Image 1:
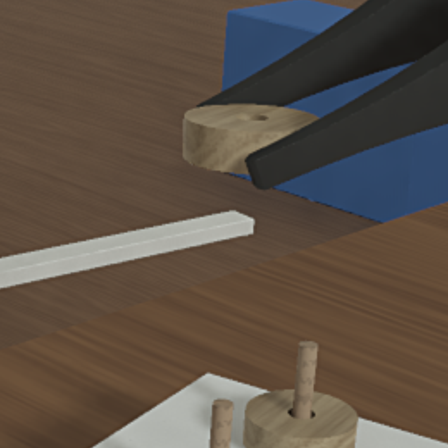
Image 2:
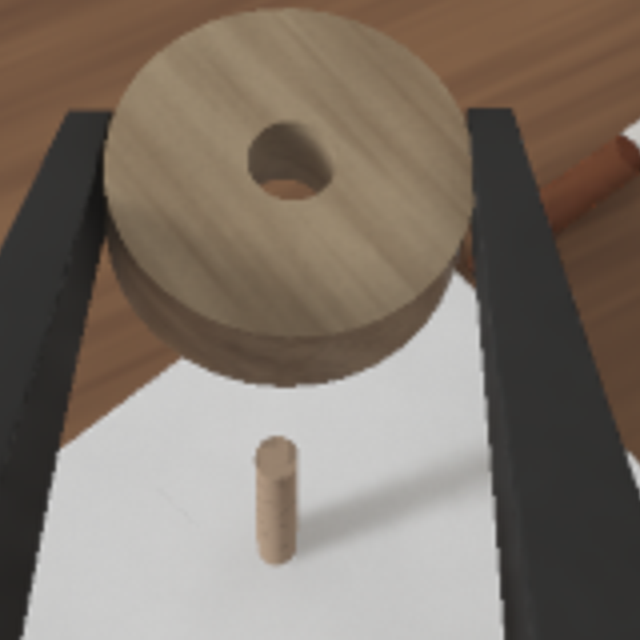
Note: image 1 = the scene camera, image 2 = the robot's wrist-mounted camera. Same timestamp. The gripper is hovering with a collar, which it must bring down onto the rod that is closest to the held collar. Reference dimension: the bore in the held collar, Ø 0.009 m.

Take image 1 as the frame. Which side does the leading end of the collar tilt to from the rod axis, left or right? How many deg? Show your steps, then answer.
Leading end at (250, 159)
10 mm back along its center line: (252, 122)
If it were straight, that would be at (253, 123)
The difference has a component of 1.0 px left
At about 3.7 px/mm, that's 1.0 / 3.7 = 0.3 mm
Its upper end leans asin(0.3 / 10) = 2° that way, so its leading end points right
Answer: Right, 2°
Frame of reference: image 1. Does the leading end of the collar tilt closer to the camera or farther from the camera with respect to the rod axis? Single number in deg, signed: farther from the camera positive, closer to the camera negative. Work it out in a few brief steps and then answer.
Leading end at (250, 159)
10 mm back along its center line: (252, 122)
If it were straight, that would be at (253, 123)
The difference has a component of 0.6 px farther from the camera
At about 0.96 px/mm, that's 0.6 / 0.96 = 0.6 mm
Its upper end leans asin(0.6 / 10) = 3° that way, so its leading end points closer to the camera
Answer: -3
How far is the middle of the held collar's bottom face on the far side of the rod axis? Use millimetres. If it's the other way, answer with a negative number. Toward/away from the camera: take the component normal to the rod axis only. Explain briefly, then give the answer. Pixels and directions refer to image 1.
Image 1: leading end at (250, 159), rod at (223, 403)
Image 2: leading end at (284, 217), rod at (276, 457)
Let g be the gap along the axis, d the offset away from image 1's camera, and s the offset to the right in image 1
s ≈ 2.2 mm
In image 1 it looks 67.1 mm out along the axis: 0.91 g + 0.42 d = 67.1
In image 2 it looks 0.8 mm across the axis (right is positive): 0.91 d - 0.41 s = 0.8
Solving: g = 72.9 mm, d = 1.9 mm
Answer: 1.9
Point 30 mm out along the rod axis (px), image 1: (230, 307)
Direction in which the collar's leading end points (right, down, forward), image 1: [-0.03, 0.93, 0.37]
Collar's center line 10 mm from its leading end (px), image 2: (291, 167)
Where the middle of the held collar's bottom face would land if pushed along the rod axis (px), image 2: (282, 477)
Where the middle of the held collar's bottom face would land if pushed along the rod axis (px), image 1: (230, 401)
